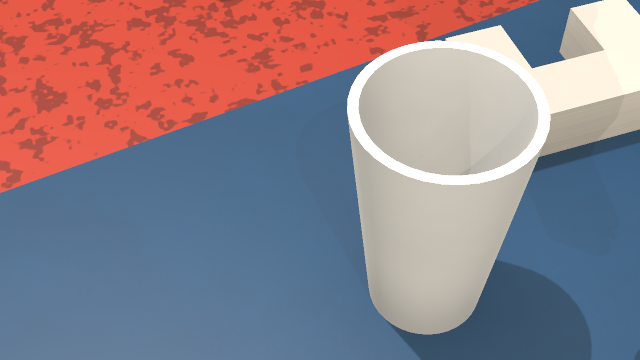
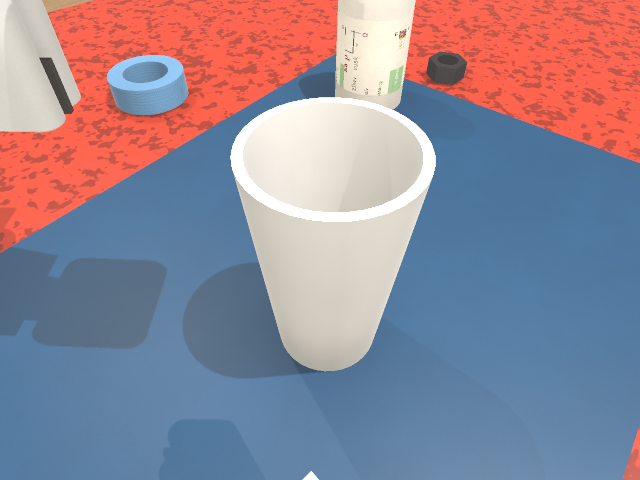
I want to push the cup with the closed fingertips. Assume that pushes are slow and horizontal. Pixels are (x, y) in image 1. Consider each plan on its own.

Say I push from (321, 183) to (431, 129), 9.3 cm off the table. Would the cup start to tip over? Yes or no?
Yes

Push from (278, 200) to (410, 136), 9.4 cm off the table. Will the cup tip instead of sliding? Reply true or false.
true
